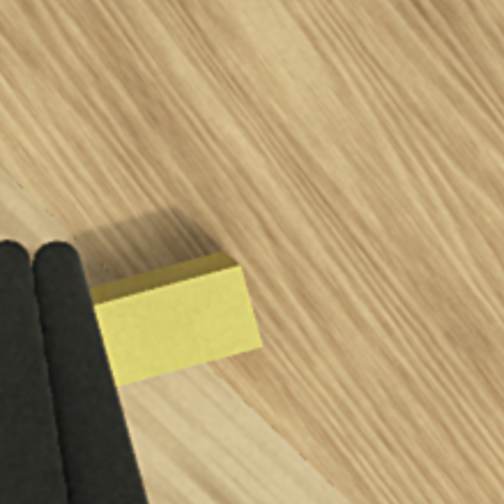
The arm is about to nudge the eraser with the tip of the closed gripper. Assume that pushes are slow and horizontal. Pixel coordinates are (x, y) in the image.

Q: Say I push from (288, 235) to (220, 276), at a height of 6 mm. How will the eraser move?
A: It slides along with almost no turn.
